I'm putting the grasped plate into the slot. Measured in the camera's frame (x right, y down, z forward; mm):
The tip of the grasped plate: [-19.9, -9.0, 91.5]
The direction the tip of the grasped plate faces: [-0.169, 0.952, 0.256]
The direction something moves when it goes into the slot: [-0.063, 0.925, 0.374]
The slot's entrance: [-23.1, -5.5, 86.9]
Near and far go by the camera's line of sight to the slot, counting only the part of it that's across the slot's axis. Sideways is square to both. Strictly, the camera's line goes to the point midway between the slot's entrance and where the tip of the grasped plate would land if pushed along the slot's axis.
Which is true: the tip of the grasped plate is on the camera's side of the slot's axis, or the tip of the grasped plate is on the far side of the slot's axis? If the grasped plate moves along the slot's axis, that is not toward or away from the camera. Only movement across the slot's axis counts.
far side
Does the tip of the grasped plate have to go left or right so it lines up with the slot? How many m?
0.0044 m left
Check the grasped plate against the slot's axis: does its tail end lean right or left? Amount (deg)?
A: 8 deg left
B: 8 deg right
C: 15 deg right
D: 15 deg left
B
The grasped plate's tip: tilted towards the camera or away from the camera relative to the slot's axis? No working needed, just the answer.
towards
